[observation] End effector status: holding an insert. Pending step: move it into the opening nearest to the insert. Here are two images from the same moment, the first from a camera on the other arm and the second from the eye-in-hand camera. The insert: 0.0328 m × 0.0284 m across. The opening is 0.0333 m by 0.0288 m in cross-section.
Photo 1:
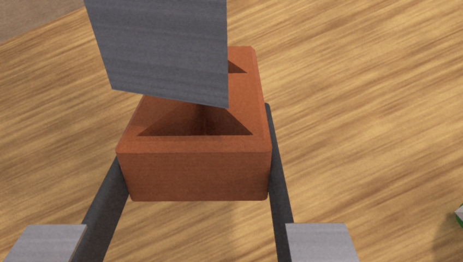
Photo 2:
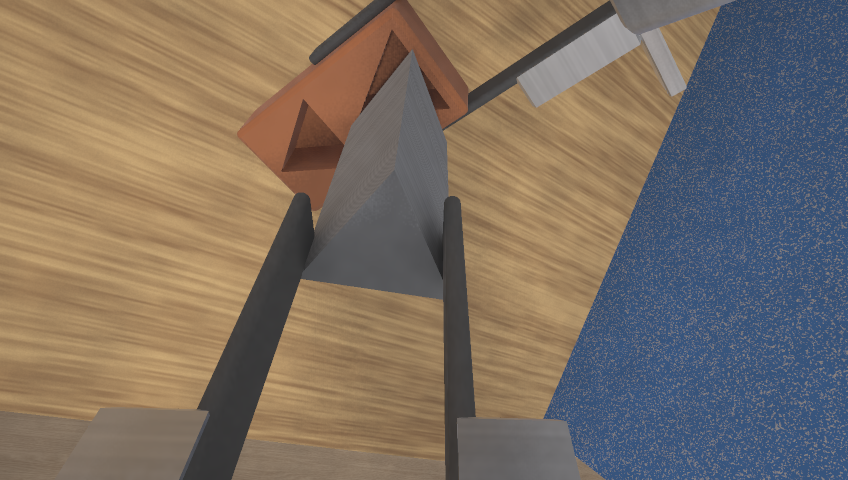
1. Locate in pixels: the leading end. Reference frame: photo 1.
(182, 80)
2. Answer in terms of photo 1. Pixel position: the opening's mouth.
(197, 117)
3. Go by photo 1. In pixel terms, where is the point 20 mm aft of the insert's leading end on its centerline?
(172, 5)
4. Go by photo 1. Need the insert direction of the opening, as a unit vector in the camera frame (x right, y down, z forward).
[0.01, 0.81, 0.59]
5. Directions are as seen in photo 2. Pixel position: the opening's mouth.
(400, 86)
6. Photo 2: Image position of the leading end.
(403, 107)
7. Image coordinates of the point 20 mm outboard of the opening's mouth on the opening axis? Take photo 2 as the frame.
(393, 109)
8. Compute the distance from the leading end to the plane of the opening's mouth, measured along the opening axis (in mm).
13 mm
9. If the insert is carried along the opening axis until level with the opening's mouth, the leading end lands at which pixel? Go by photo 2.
(407, 92)
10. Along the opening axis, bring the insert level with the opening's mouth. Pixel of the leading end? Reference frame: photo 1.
(187, 118)
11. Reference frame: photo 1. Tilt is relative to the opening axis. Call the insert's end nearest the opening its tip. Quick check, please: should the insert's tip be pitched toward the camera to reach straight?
Yes
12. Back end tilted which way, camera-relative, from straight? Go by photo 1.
Toward the camera.
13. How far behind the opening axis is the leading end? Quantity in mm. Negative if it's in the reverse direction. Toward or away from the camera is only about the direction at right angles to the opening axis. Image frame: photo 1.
0
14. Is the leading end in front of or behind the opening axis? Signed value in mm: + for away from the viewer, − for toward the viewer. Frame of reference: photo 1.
0
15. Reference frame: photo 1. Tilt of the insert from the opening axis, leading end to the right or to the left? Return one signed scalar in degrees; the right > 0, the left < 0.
0
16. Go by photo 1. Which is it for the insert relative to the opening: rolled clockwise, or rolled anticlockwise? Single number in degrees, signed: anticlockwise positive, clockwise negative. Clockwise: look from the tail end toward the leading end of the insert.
-16
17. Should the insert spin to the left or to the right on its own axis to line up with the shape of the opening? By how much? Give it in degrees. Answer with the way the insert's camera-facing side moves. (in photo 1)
Right, 16°
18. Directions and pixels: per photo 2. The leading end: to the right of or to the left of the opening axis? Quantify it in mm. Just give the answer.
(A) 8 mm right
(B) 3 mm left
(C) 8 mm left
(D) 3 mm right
D
